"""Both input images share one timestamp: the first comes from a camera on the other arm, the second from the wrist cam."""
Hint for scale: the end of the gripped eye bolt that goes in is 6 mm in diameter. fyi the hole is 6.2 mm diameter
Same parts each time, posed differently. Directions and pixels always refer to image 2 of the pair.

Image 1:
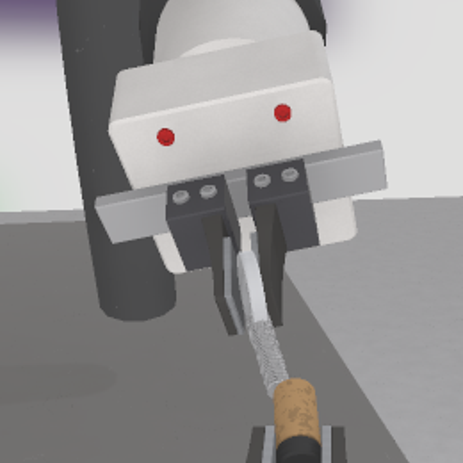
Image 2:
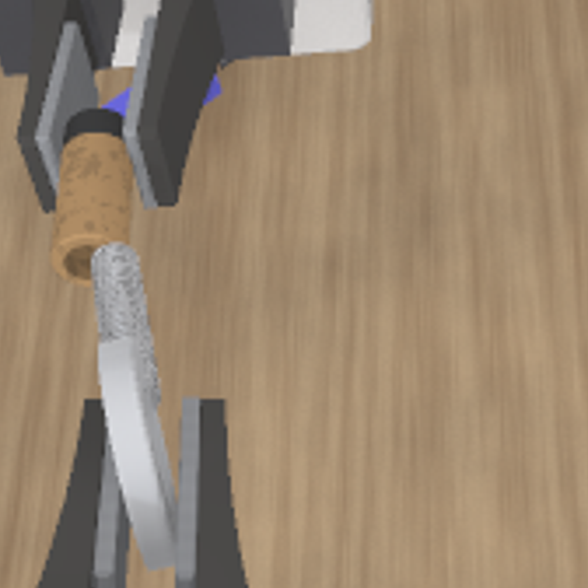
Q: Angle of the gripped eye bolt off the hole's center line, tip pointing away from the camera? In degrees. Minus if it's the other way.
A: 10

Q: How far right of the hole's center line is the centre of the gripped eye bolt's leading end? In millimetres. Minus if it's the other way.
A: 3.1

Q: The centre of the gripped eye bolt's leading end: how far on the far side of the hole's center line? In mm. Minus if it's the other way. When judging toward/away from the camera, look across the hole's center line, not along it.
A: -1.5

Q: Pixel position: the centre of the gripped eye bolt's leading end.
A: (114, 261)

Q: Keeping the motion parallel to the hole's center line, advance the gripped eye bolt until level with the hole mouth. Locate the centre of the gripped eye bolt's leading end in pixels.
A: (114, 256)

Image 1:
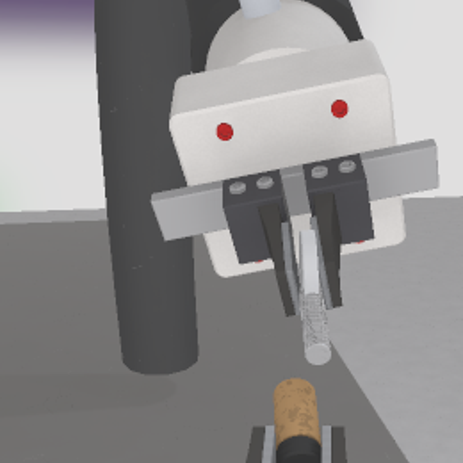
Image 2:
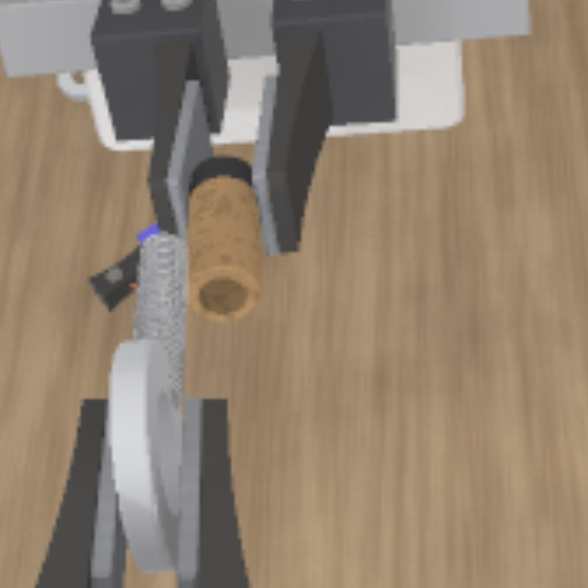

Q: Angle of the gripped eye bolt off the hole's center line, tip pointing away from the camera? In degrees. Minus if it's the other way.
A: 0

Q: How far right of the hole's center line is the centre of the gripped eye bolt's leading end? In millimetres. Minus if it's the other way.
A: -7.5

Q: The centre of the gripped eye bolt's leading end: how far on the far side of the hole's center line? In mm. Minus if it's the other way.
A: -8.2

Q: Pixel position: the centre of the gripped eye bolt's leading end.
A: (164, 250)

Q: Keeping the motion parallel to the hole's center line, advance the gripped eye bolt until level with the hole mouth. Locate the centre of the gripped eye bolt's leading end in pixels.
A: (164, 244)

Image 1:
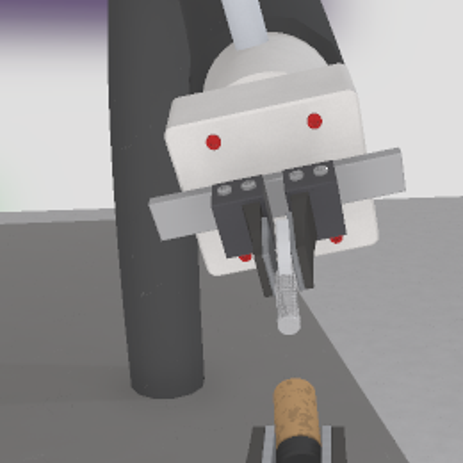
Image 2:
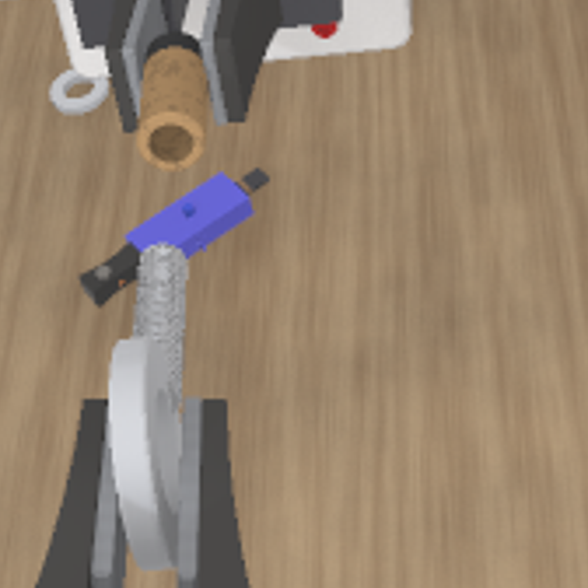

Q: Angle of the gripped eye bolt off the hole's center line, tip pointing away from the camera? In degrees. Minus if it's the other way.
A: 0

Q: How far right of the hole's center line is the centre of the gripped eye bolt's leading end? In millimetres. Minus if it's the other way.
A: 0.0

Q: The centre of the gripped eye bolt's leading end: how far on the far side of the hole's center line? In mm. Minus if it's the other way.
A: 0.0

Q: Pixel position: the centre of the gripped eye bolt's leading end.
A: (163, 261)

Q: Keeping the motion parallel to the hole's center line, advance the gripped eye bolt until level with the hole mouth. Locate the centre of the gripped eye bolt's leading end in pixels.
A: (171, 143)

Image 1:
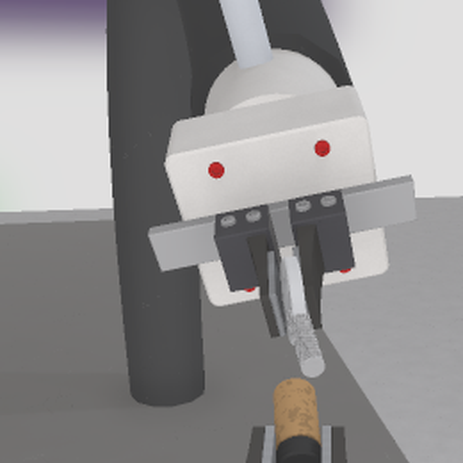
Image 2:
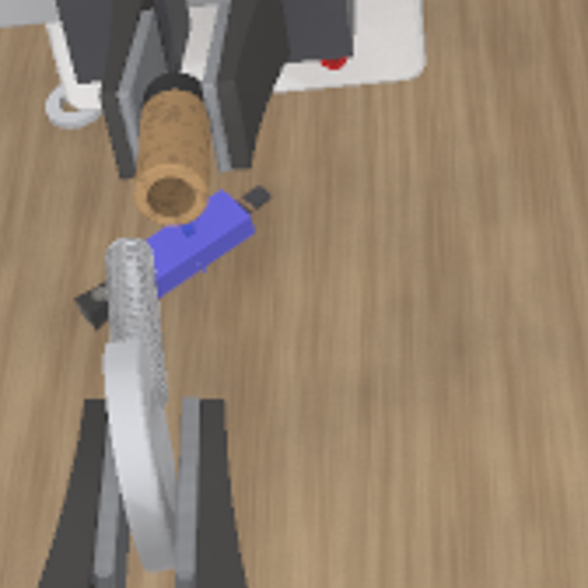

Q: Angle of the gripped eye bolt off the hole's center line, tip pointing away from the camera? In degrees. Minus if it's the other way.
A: -2

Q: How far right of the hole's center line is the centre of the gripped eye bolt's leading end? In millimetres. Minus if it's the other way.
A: -4.6

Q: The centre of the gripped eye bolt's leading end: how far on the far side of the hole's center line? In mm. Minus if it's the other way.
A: 2.0

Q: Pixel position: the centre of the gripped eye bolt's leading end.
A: (129, 254)

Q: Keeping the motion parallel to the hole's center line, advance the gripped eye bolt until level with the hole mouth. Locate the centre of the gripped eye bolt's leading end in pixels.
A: (133, 207)

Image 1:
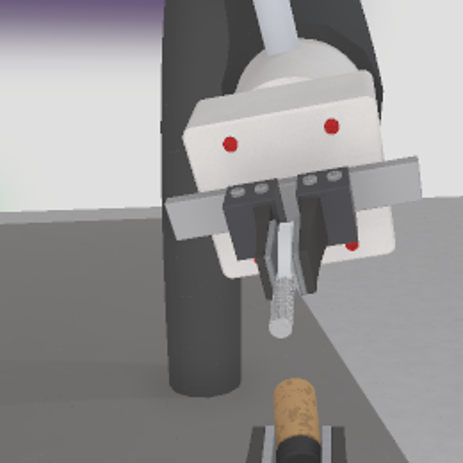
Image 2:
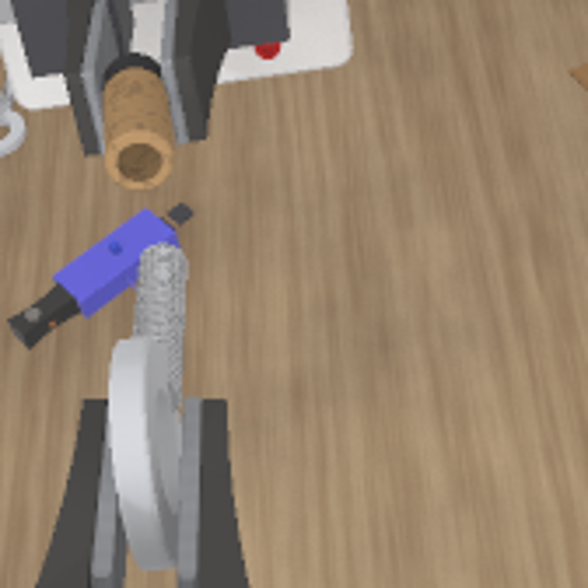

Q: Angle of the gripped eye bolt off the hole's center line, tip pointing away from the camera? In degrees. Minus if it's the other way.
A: -2

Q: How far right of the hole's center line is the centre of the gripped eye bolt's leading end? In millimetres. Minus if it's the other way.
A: 2.2

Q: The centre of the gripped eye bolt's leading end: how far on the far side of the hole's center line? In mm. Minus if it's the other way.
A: -0.8

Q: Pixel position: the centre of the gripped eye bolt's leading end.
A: (163, 261)

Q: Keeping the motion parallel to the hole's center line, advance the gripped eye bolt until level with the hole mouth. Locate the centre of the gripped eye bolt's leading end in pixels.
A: (155, 156)
